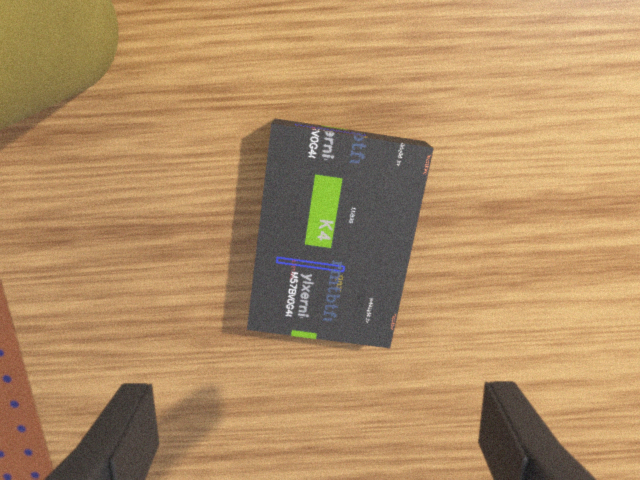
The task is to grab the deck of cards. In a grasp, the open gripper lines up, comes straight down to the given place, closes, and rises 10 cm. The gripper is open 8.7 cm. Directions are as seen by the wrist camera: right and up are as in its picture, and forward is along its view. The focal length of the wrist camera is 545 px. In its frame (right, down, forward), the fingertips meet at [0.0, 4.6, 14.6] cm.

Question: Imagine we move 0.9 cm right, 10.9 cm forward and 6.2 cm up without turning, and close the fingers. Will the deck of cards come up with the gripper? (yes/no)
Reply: yes

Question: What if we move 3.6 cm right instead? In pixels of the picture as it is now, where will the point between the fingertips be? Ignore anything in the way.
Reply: [451, 413]

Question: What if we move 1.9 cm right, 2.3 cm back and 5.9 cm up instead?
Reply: [403, 182]

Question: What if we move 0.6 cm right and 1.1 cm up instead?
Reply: [340, 370]

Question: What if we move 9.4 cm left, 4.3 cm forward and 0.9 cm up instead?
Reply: [48, 346]
